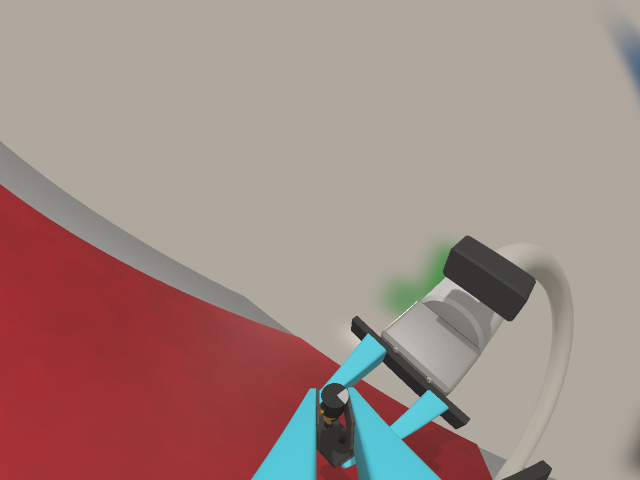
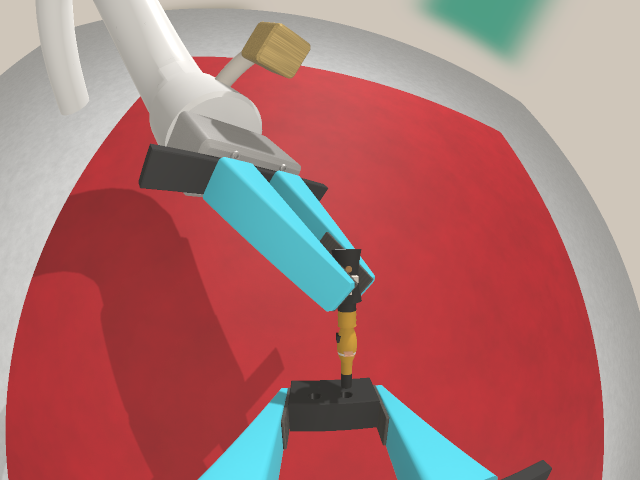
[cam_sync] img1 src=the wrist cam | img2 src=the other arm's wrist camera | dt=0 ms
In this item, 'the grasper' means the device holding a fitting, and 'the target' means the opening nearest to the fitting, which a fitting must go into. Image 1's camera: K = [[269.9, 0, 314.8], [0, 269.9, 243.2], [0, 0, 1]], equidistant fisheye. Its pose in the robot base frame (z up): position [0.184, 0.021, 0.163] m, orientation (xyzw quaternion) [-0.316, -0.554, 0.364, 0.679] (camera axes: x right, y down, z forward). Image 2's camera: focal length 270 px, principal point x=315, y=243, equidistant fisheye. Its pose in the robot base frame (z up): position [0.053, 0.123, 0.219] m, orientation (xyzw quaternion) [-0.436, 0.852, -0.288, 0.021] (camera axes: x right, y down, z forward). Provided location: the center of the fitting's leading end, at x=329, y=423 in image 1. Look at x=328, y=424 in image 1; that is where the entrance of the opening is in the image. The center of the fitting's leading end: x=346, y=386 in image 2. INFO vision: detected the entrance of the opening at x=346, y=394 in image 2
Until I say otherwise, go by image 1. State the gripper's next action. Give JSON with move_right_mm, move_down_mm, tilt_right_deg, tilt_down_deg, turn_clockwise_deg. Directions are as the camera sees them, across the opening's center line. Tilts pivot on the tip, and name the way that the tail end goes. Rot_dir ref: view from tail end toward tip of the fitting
{"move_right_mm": -0.3, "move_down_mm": 0.0, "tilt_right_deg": 0, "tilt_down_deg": 0, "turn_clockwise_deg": 0}
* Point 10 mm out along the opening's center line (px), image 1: x=329, y=421
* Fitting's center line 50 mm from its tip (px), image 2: x=346, y=274
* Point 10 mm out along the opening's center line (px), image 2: x=346, y=375
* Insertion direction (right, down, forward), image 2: [0.02, 1.00, 0.01]
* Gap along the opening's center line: 4.7 mm
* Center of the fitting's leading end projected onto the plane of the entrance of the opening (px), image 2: x=346, y=394
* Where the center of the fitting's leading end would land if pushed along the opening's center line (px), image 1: x=329, y=424

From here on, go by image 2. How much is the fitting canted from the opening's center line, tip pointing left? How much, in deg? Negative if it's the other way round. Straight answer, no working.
0
